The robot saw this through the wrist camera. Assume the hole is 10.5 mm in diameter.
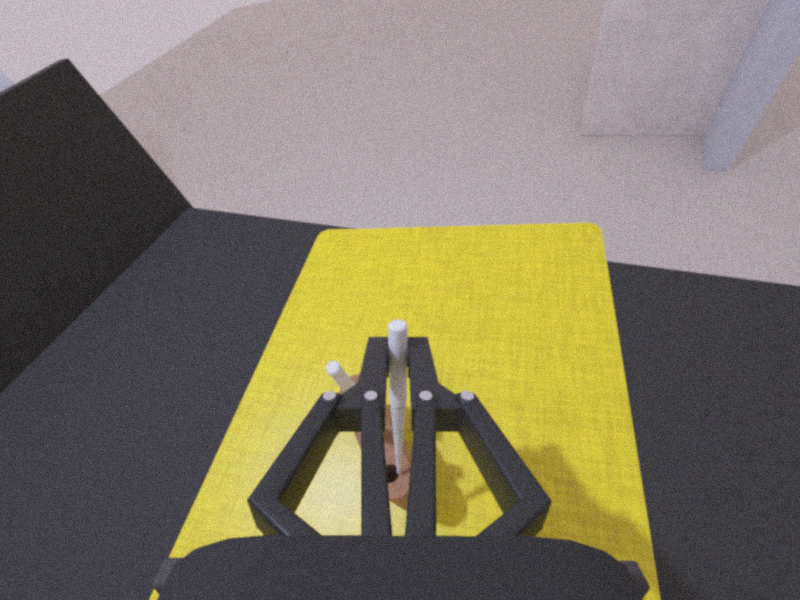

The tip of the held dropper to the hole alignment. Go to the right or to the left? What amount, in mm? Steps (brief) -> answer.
Tip at (398, 472), hole at (390, 473)
Gap along the axis ≈ 3.2 mm
Pushed straight in, it lands at (399, 473)
Its miss has a component of 9.3 px to the right
Scale that way ≈ 1.64 px/mm
Offset = 9.3 / 1.64 = 5.7 mm
Final answer: 5.7 mm left
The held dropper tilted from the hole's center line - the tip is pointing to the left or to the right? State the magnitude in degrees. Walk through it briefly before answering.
Tip at (398, 472)
50 mm back along its center line: (398, 410)
If it were straight, that would be at (375, 450)
The difference has a component of 19.3 px to the right
At about 1.97 px/mm, that's 19.3 / 1.97 = 9.8 mm
Its tail end leans asin(9.8 / 50) = 11° that way, so its tip points to the left
Final answer: 11° left
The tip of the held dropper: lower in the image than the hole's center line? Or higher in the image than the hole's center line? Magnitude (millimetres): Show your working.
Tip at (398, 472), hole at (390, 473)
Gap along the axis ≈ 3.2 mm
Pushed straight in, it lands at (399, 473)
Its miss has a component of 0.5 px toward the bottom of the picture
Scale that way ≈ 1.82 px/mm
Offset = 0.5 / 1.82 = 0.3 mm
Final answer: 0.3 mm lower
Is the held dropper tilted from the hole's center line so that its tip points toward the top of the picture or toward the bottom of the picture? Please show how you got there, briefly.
Tip at (398, 472)
50 mm back along its center line: (398, 410)
If it were straight, that would be at (375, 450)
The difference has a component of 41.9 px toward the top of the picture
At about 2.04 px/mm, that's 41.9 / 2.04 = 20.5 mm
Its tail end leans asin(20.5 / 50) = 24° that way, so its tip points toward the bottom of the picture
Final answer: down
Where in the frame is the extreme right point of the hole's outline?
(398, 472)
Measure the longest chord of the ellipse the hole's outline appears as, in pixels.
19
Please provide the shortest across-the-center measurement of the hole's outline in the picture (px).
17
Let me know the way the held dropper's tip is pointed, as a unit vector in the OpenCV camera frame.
[0.01, 0.87, 0.49]
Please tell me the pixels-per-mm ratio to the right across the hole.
1.6
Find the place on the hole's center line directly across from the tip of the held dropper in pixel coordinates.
(389, 472)
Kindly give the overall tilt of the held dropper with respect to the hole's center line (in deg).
27
